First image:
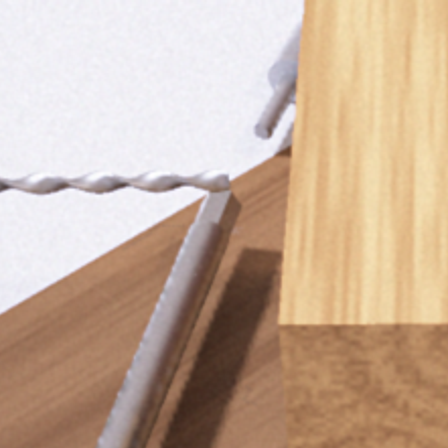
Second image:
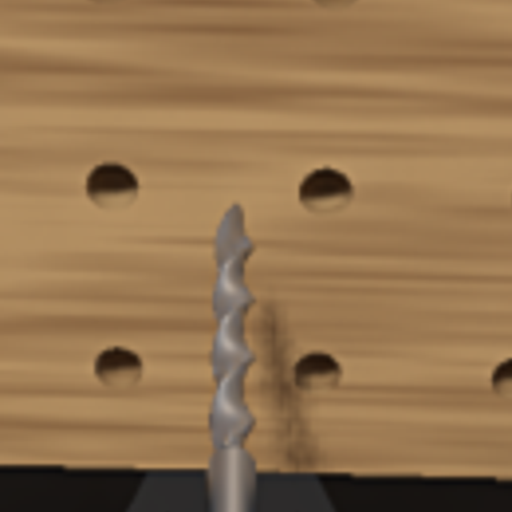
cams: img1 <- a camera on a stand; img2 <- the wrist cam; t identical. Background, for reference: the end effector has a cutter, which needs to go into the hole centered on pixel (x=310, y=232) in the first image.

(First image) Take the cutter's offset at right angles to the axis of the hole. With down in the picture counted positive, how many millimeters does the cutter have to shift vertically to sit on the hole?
6.9 mm
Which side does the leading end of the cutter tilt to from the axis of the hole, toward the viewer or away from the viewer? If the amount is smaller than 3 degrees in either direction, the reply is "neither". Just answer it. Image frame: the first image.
neither
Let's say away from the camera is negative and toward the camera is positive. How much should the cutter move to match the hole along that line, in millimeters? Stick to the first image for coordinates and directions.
+3.8 mm
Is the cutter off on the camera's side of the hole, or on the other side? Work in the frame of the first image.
the other side
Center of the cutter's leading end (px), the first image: [229, 180]
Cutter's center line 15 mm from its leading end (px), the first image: [117, 182]
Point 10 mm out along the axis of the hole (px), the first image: [236, 232]
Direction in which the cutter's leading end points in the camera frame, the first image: [1.00, -0.02, 0.05]
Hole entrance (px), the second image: [325, 192]
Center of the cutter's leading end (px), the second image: [235, 221]
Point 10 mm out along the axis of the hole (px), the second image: [326, 251]
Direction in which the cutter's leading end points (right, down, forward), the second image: [0.01, -0.65, 0.76]
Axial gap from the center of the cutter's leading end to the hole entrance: 11.2 mm
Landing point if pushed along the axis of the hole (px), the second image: [239, 155]
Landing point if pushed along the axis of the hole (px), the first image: [311, 180]
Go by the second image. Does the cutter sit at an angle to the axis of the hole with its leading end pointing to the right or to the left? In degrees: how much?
Left, 1.5 degrees
